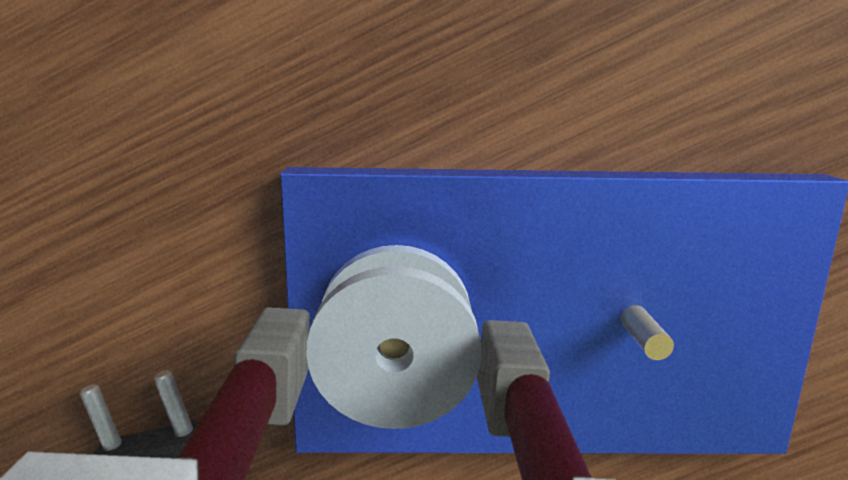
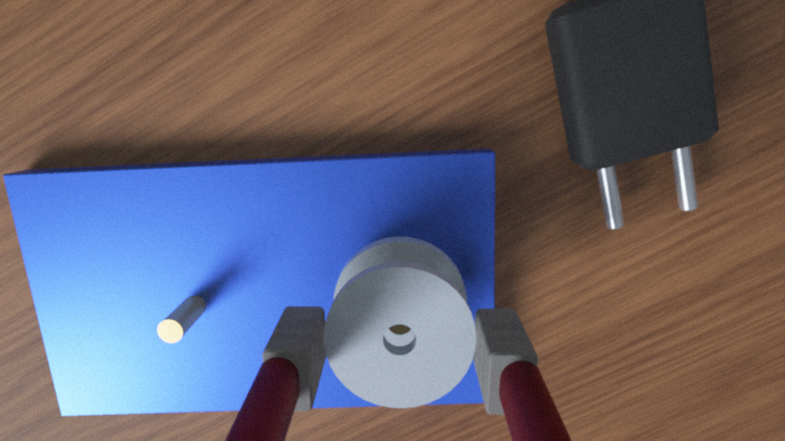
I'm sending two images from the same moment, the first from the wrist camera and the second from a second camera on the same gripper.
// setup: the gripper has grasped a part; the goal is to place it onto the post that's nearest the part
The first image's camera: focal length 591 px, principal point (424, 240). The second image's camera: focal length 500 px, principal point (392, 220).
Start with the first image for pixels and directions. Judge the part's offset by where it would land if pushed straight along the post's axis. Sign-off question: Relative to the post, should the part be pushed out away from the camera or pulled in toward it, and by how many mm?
Out away from the camera, 1.2 mm
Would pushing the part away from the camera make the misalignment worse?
No
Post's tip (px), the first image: (394, 345)
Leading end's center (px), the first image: (395, 344)
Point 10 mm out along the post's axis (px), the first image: (393, 369)
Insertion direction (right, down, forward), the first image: [-0.02, -0.30, 0.95]
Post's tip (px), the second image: (400, 323)
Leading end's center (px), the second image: (399, 331)
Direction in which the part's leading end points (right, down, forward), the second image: [0.02, -0.22, 0.98]
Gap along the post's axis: 1.8 mm
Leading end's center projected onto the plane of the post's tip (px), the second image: (399, 327)
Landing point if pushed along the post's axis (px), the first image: (395, 340)
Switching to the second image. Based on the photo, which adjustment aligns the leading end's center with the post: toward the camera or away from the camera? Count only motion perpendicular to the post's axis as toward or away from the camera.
Toward
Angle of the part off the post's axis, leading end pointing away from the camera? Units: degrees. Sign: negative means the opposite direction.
+2
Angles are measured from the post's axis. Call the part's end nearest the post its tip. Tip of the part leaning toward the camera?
No
